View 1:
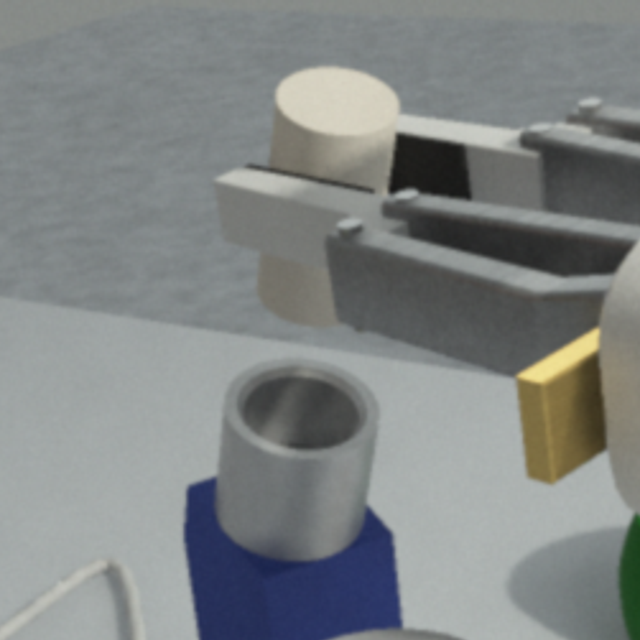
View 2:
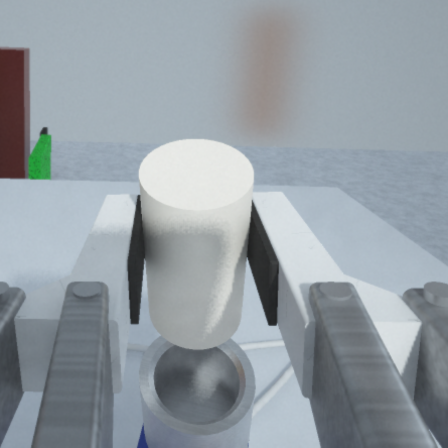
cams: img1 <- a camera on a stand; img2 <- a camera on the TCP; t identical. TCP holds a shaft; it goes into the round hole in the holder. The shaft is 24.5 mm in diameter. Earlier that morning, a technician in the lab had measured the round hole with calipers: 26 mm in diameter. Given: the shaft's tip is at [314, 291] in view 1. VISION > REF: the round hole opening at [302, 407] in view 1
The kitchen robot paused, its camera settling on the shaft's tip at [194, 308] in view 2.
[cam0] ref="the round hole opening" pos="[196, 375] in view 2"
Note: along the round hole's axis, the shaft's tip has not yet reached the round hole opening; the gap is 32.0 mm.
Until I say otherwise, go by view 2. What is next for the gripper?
Shift the shaft 1 mm right. Then guide it straight in.
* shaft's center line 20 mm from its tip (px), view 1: [323, 213]
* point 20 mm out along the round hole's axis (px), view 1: [310, 336]
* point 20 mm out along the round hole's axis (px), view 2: [196, 335]
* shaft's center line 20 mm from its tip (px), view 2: [194, 256]
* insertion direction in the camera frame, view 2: [0.08, 0.81, 0.57]
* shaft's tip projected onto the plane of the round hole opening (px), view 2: [194, 375]
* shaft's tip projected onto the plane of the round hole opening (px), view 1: [299, 408]
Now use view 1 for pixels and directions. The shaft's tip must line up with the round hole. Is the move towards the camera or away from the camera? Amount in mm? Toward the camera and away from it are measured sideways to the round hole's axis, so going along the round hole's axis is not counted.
0 mm
